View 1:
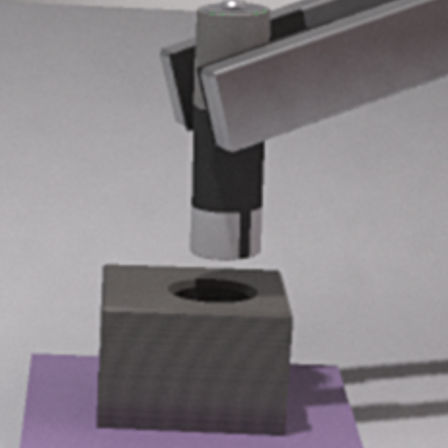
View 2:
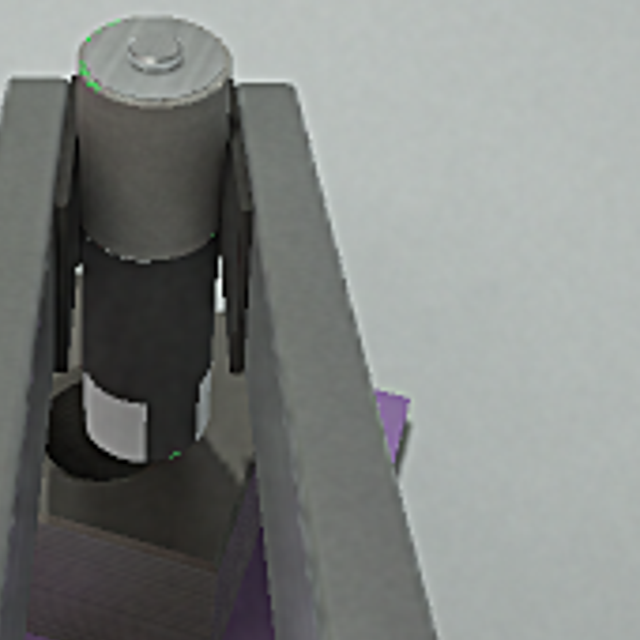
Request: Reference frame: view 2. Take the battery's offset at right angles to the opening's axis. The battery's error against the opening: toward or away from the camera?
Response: Toward
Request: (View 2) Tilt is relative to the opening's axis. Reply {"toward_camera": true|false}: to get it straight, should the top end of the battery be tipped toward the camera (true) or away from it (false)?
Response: {"toward_camera": true}
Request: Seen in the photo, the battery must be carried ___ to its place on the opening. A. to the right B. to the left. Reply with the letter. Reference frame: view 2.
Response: B
